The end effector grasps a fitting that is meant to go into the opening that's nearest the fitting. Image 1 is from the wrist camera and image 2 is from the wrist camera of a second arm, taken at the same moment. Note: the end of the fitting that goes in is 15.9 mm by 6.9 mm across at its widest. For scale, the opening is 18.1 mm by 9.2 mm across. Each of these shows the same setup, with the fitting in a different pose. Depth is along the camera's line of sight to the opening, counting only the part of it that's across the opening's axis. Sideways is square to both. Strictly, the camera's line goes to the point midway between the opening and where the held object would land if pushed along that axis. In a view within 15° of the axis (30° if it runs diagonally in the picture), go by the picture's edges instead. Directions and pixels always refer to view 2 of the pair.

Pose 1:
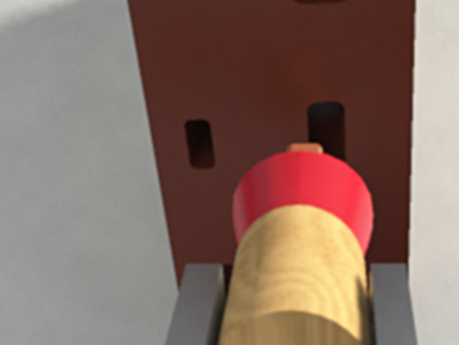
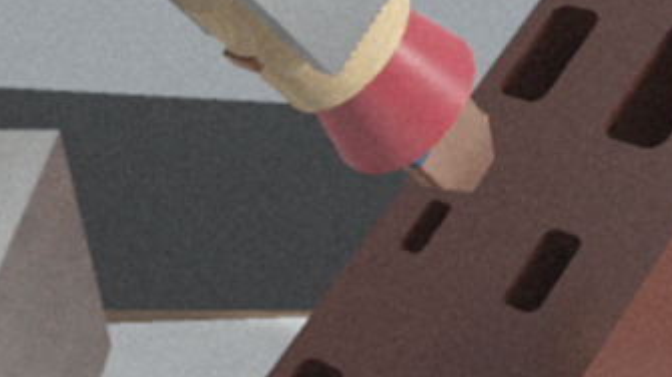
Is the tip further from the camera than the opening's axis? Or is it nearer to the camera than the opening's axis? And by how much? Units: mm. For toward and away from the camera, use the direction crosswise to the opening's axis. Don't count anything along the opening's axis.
Further, 6.4 mm

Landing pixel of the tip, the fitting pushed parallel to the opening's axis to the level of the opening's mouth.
(530, 247)

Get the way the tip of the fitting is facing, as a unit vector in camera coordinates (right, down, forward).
[0.47, 0.49, 0.73]

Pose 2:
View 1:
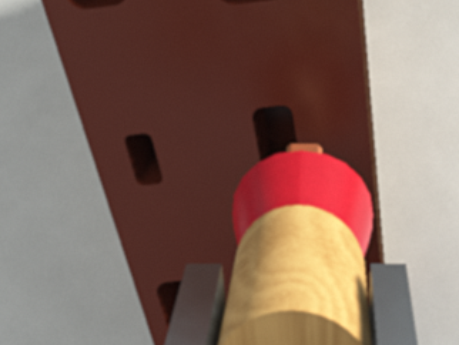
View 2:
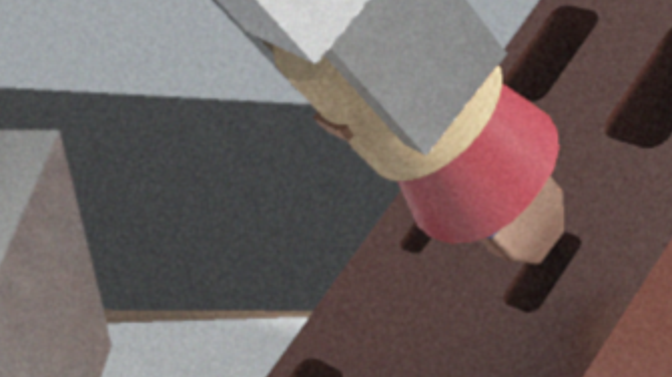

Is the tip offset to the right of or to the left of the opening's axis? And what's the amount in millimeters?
Right, 3.3 mm

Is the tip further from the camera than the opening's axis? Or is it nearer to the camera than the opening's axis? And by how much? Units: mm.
Nearer, 5.9 mm

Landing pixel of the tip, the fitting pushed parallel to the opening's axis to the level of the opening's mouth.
(570, 279)

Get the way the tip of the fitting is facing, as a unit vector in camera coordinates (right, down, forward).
[0.42, 0.53, 0.73]

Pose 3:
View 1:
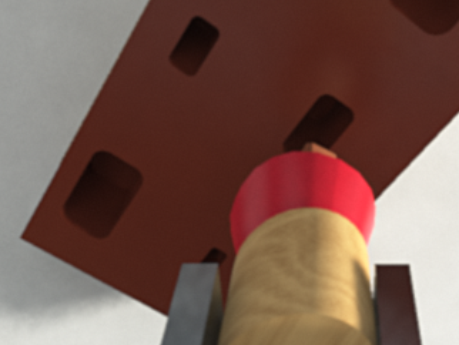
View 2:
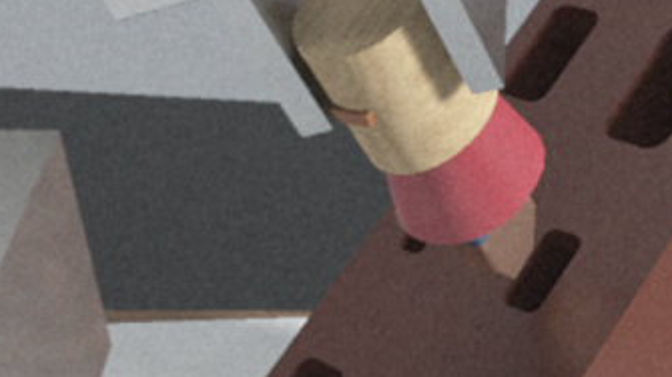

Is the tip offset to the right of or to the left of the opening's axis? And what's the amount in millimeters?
Left, 2.9 mm

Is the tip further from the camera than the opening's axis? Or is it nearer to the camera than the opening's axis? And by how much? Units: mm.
Nearer, 1.6 mm

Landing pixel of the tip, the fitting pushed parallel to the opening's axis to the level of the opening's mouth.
(533, 284)

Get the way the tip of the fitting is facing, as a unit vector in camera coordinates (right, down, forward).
[0.32, 0.62, 0.71]

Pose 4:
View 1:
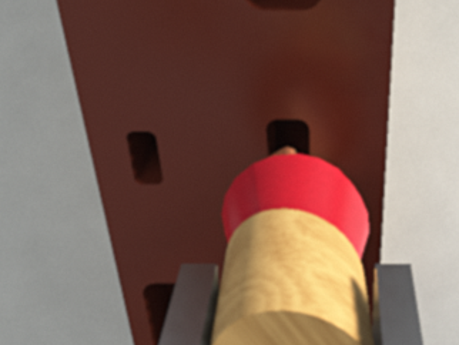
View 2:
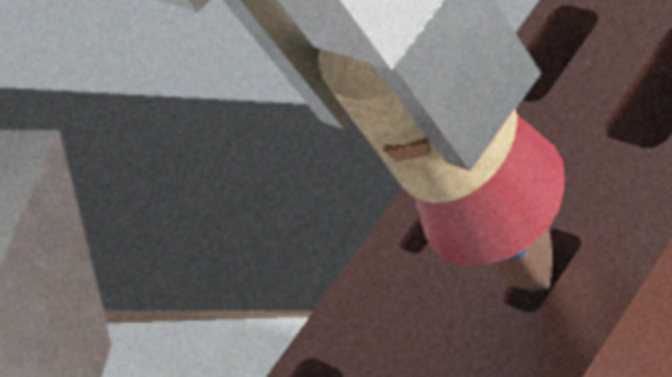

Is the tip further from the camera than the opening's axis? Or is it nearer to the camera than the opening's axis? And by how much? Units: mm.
Nearer, 1.8 mm

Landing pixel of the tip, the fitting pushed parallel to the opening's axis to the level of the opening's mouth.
(545, 276)

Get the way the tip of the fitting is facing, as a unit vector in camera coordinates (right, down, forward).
[0.34, 0.57, 0.74]

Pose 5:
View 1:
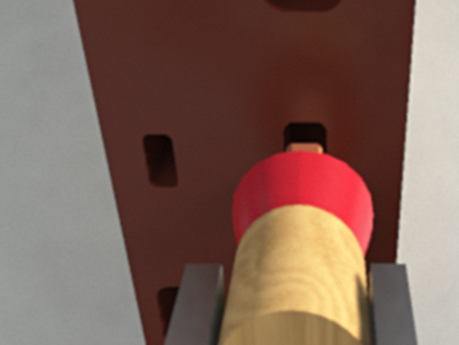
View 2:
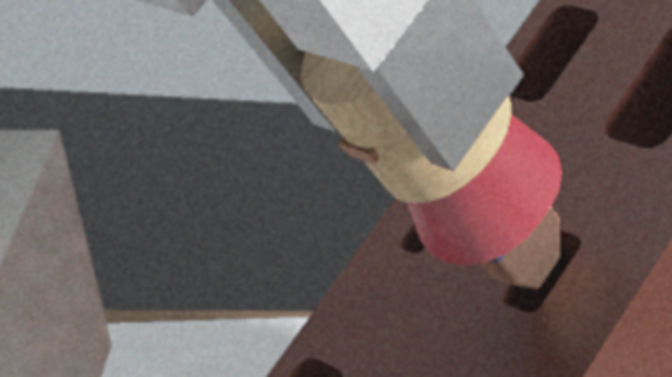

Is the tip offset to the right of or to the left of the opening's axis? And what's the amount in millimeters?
0.0 mm

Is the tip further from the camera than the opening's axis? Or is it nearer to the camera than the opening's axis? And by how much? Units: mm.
0.0 mm

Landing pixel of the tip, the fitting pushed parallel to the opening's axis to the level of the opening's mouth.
(542, 270)

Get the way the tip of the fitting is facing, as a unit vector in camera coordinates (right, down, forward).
[0.38, 0.57, 0.73]
